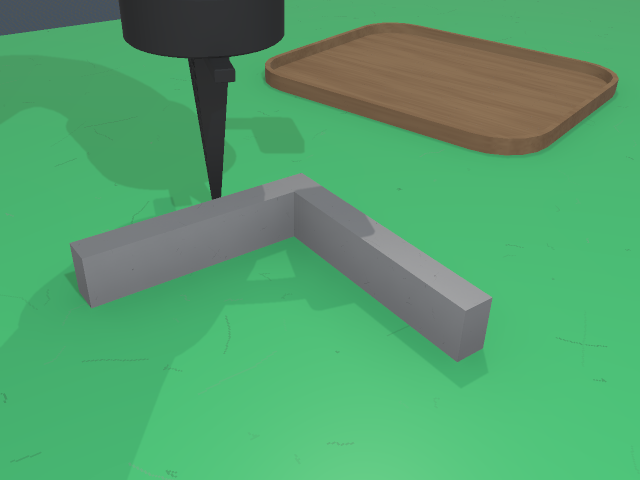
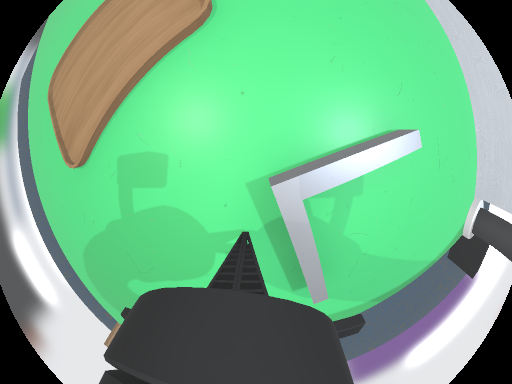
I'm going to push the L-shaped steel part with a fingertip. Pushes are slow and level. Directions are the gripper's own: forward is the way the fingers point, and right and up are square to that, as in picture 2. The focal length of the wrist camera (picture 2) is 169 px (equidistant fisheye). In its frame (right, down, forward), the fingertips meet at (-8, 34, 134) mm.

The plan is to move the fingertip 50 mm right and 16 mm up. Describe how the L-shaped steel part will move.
It slides along with almost no turn.

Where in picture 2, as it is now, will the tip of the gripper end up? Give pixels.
(308, 213)

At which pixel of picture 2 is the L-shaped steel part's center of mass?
(335, 206)

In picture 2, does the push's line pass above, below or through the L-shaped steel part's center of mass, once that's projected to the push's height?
Through it

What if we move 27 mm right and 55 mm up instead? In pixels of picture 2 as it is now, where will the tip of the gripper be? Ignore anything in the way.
(279, 163)

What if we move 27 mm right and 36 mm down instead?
(278, 266)

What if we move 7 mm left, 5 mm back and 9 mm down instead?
(237, 246)

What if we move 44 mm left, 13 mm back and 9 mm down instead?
(191, 251)

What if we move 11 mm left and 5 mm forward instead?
(232, 231)

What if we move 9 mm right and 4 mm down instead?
(257, 238)
